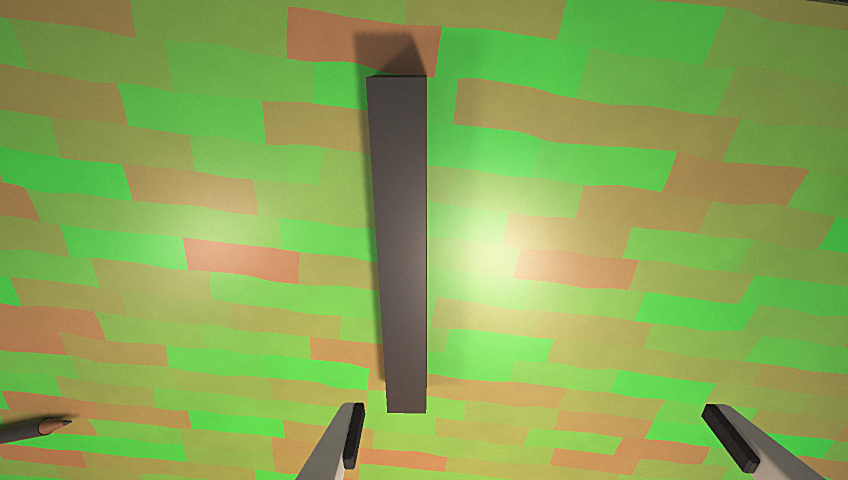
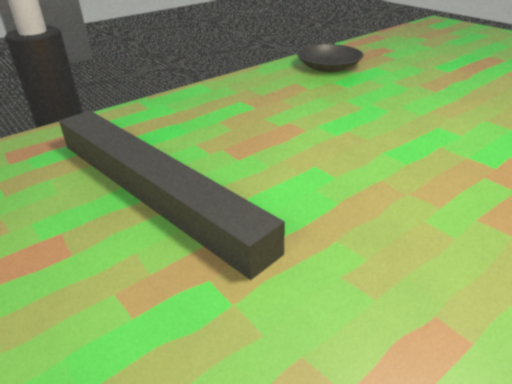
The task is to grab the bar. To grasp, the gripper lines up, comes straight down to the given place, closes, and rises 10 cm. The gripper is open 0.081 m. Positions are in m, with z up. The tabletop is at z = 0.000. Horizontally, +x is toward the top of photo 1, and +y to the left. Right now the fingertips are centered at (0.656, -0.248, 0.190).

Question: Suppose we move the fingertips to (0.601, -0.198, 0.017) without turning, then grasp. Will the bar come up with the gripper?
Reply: Yes.

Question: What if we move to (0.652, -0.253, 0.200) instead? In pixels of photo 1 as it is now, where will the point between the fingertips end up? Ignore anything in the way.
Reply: (561, 460)

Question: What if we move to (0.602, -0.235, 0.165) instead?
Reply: (463, 455)

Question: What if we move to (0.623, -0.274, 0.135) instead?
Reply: (556, 354)
